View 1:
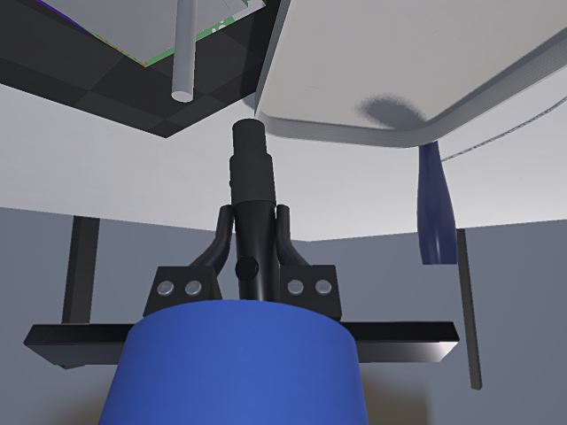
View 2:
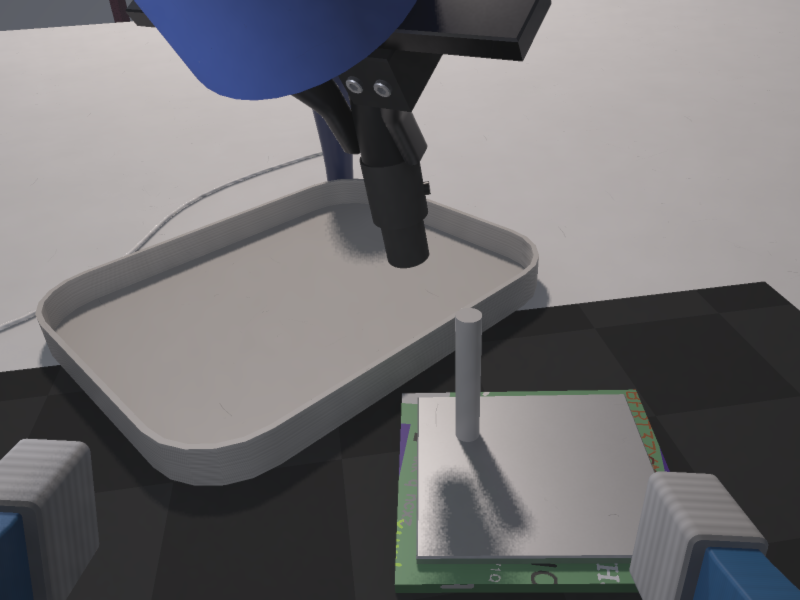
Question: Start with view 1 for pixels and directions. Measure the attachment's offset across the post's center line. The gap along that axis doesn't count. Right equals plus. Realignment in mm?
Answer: -28.2 mm

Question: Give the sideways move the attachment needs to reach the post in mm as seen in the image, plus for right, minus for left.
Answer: -28.2 mm

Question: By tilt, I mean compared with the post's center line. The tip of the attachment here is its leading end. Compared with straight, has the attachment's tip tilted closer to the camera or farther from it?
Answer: Farther from the camera.

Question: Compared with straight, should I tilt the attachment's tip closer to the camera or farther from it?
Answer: Closer to the camera.

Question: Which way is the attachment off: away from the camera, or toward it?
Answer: away

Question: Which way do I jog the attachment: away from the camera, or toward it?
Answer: toward

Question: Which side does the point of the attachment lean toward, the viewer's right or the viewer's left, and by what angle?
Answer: The viewer's left, 4°

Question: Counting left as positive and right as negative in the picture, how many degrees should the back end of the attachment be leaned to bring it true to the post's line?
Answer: 4°
